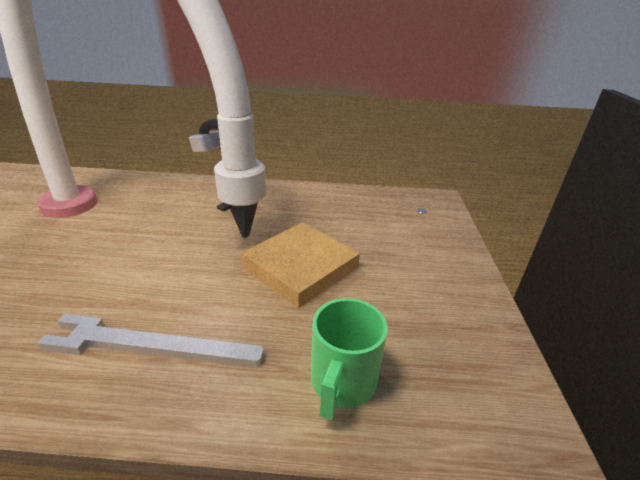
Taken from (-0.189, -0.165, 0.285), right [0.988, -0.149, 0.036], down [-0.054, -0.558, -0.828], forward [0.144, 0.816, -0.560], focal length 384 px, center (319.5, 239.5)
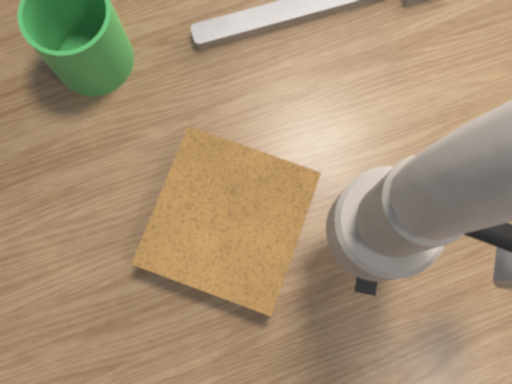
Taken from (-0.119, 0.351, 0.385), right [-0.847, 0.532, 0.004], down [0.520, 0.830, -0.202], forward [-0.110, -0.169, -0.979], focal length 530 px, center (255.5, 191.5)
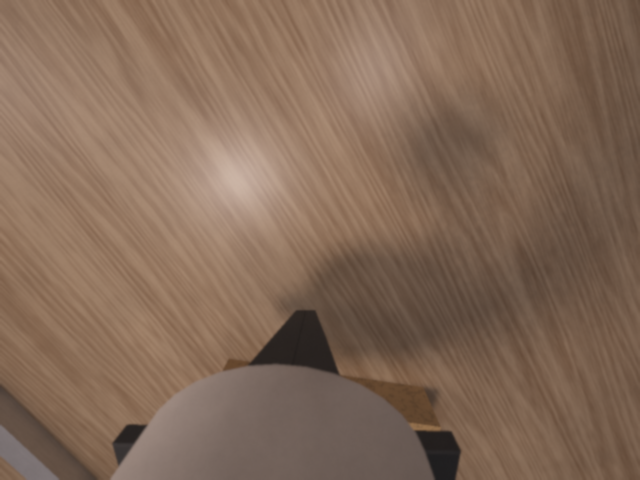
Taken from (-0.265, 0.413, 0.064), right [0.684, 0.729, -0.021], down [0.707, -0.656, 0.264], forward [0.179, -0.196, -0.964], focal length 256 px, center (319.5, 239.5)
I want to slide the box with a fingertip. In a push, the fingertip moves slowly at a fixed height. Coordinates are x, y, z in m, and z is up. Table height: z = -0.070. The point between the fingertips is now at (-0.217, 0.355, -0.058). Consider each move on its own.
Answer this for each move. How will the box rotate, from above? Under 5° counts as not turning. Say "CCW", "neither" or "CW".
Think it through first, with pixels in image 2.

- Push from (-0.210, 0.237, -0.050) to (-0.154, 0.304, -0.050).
Center of mass: (228, 220)
Path: (272, 129) to (259, 229)
Looking along the push, its line passes 0.027 m left of the center of mass.
Pushing on the left turns it clockwise.
Answer: CW

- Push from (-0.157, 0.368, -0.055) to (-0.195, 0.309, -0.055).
Center of mass: (228, 220)
Path: (304, 294) to (303, 209)
Looking along the push, its line passes 0.063 m right of the center of mass.
Pushing on the right turns it counterclockwise.
Answer: CCW
